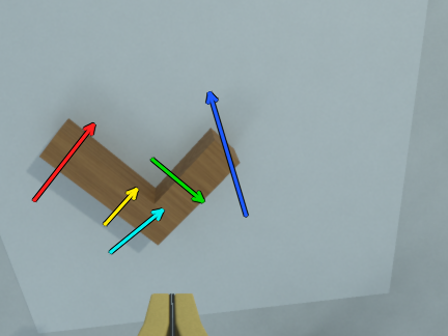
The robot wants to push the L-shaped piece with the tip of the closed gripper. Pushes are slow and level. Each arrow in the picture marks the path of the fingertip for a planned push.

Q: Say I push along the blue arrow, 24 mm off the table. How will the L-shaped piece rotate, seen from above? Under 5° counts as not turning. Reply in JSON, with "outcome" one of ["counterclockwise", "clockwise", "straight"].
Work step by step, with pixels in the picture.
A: The push goes from [246, 215] to [209, 93].
In the picture, it goes mostly up.
The center of mass is at [144, 180]. Projected to the push's height, it's at [143, 186].
The push's line passes right of the center of mass.
Pushing up, right of the center of mass, turns it counterclockwise.
Answer: {"outcome": "counterclockwise"}
